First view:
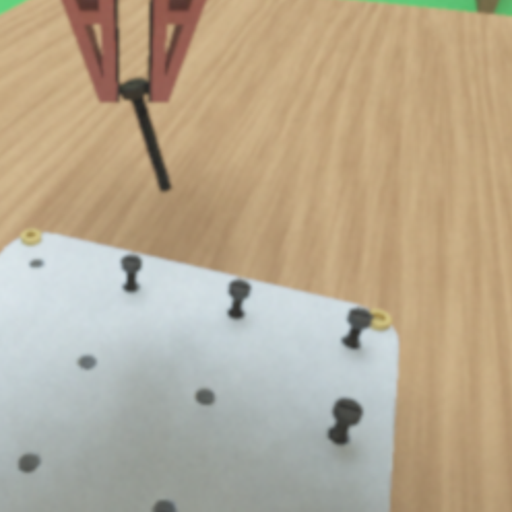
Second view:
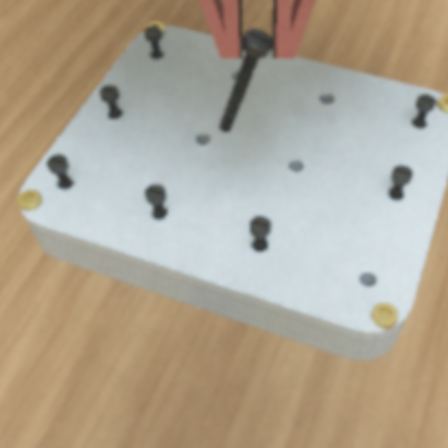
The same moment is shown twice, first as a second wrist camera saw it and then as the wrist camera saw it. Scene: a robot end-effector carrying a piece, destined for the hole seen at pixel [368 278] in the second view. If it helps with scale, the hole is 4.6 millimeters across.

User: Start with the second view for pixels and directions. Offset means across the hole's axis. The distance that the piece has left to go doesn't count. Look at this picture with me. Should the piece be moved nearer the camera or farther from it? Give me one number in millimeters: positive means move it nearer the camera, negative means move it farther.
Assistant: +13.2 mm
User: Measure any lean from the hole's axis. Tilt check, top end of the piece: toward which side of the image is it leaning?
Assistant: Right
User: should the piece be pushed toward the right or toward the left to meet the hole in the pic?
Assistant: toward the right
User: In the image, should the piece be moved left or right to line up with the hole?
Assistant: Right
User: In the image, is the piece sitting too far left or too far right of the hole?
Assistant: Left
